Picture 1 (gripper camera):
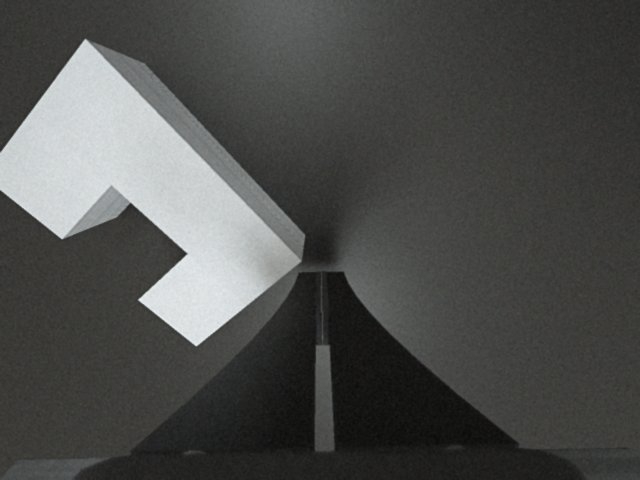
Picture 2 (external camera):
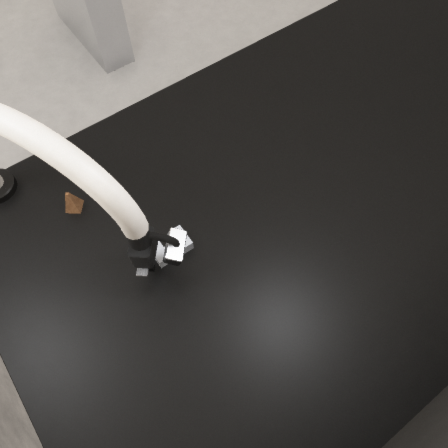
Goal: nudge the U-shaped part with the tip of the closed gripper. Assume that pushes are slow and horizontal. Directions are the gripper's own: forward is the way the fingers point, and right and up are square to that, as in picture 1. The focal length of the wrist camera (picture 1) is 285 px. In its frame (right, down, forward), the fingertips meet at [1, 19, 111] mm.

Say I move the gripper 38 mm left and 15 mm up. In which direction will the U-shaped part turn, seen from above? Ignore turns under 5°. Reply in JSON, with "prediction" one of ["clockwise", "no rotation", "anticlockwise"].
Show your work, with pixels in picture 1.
The push goes from [321, 288] to [219, 255].
In picture 1, it goes mostly left.
The center of mass is at [176, 205].
The push's line passes below the center of mass.
Pushing left, below the center of mass, turns it clockwise.
Answer: {"prediction": "clockwise"}

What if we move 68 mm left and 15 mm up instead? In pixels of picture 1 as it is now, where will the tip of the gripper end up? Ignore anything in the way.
[138, 255]
